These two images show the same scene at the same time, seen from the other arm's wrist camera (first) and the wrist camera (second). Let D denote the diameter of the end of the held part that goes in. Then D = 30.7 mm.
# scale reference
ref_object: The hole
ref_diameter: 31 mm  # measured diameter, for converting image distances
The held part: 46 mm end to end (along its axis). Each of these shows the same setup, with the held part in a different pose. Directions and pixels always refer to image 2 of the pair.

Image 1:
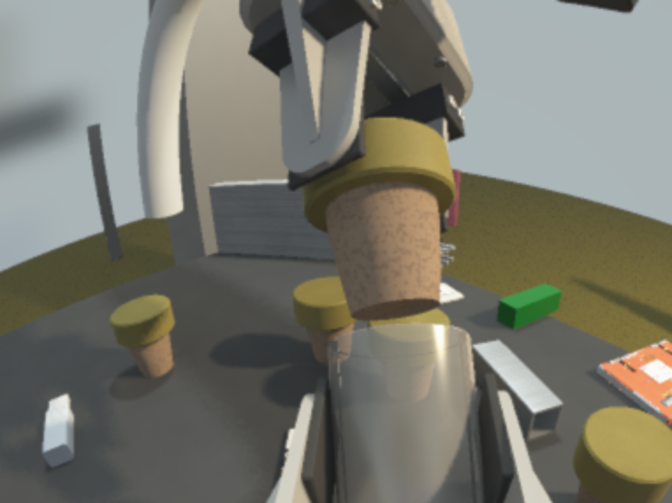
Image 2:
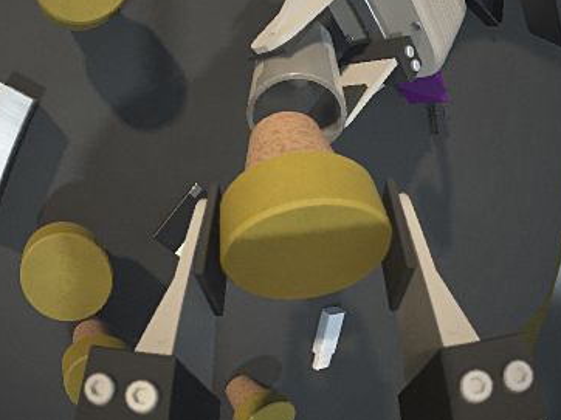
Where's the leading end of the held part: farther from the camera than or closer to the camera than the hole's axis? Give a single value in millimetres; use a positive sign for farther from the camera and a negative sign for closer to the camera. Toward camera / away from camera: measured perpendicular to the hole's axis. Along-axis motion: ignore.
2.5

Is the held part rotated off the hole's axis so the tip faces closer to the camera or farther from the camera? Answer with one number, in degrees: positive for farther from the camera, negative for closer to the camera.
0.0

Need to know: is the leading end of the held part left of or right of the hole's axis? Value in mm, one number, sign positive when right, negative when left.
-3.7
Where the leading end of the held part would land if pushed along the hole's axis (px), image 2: [286, 123]
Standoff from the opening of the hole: 10.0 mm

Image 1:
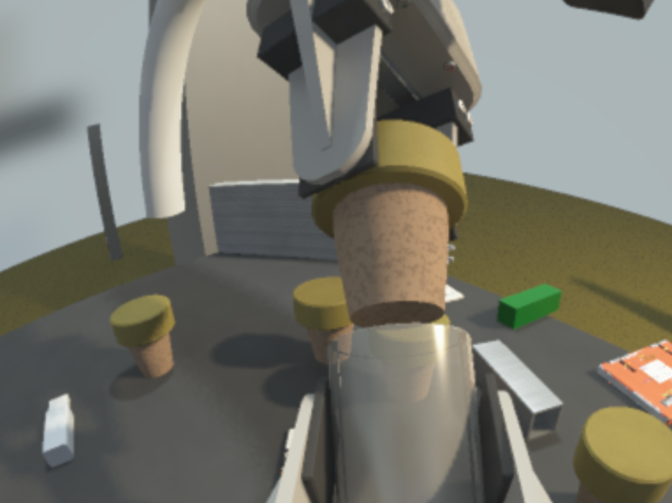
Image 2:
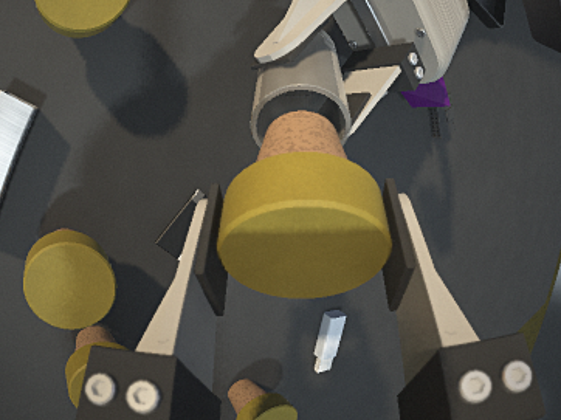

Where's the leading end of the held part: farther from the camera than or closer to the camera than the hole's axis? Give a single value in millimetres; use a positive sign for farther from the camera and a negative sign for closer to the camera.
0.0

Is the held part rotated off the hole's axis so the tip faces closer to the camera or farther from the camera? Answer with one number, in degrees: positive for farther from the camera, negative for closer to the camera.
0.0

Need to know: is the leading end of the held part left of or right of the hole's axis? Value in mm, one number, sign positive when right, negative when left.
0.0
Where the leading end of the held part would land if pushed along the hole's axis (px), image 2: [300, 128]
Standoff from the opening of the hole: 6.8 mm

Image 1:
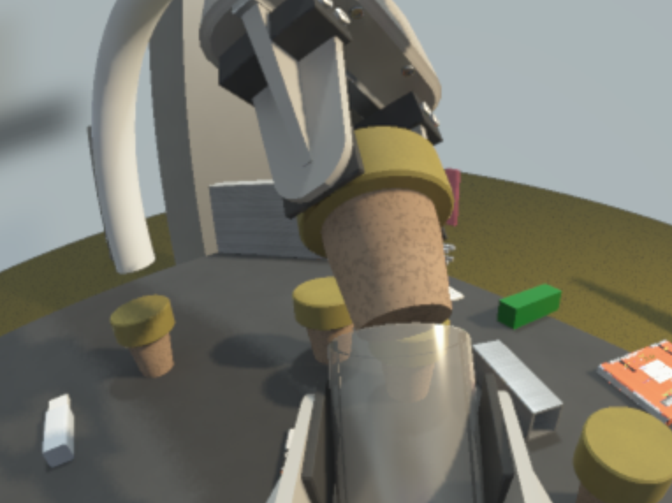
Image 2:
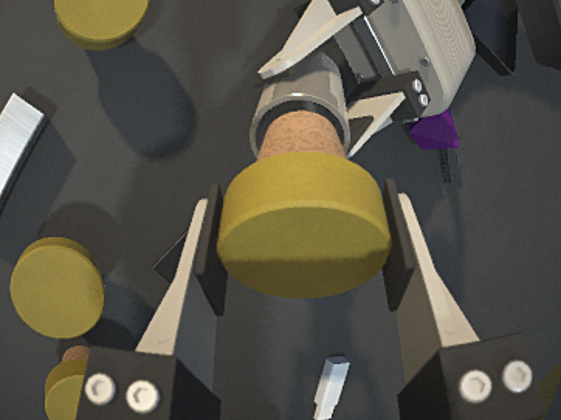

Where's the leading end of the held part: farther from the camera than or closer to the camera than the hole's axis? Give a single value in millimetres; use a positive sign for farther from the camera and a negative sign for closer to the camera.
-2.6

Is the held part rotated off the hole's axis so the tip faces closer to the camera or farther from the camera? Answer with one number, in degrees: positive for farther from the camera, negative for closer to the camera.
-9.2

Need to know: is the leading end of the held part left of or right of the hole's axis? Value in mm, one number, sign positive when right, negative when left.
0.5
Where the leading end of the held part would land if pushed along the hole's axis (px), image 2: [301, 134]
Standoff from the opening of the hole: 4.1 mm

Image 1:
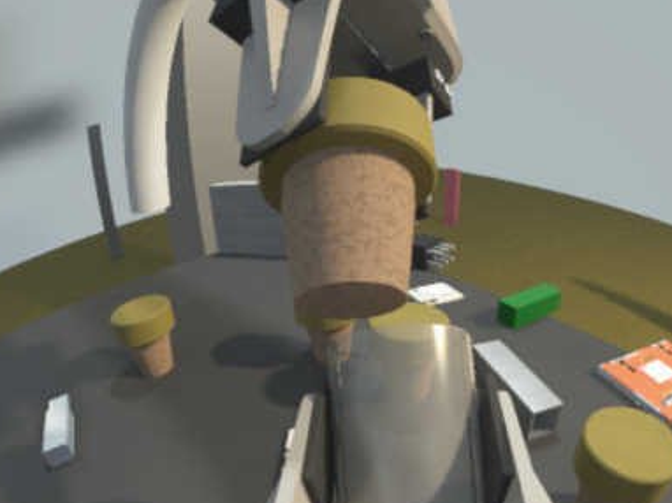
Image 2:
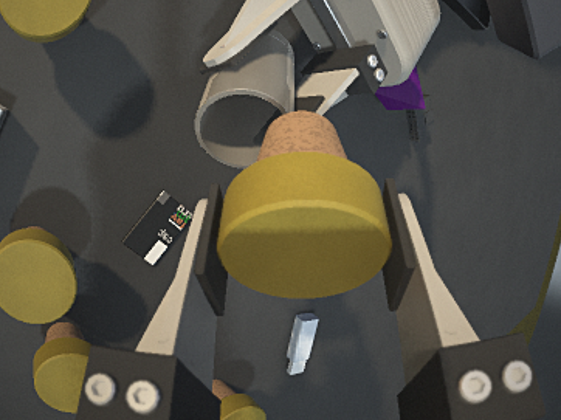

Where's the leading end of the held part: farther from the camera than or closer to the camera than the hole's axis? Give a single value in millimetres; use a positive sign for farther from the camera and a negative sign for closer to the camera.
-2.4

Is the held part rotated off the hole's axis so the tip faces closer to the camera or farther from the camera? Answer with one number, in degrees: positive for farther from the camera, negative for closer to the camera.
0.0

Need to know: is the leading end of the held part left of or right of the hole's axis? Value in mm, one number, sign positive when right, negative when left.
19.5
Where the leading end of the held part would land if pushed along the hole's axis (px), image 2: [301, 130]
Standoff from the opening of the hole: 5.3 mm

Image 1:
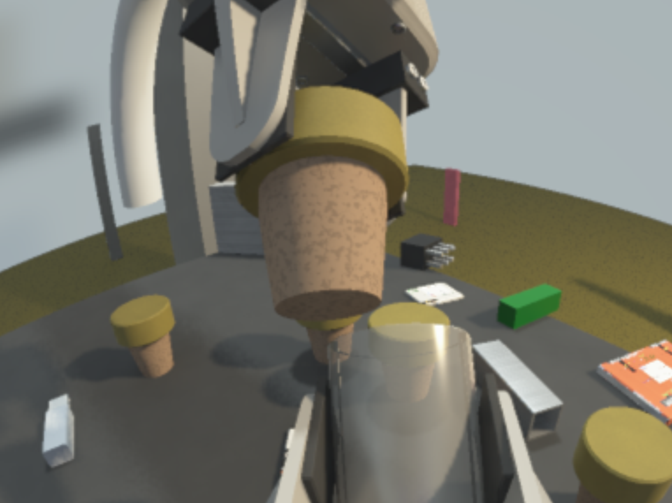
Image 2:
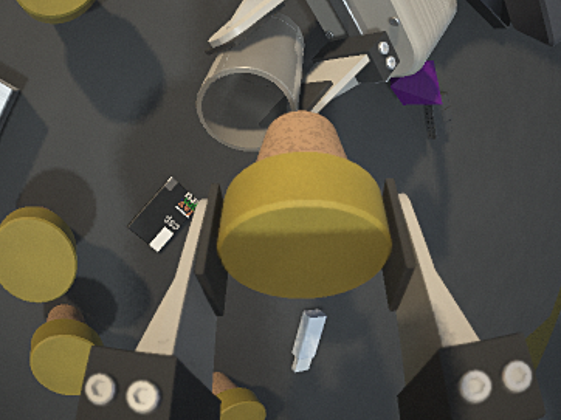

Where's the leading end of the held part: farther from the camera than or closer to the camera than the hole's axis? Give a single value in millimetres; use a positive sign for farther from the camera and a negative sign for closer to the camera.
2.7

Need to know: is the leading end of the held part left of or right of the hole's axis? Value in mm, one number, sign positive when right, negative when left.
19.9
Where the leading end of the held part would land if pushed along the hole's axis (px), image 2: [302, 129]
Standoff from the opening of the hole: 6.3 mm
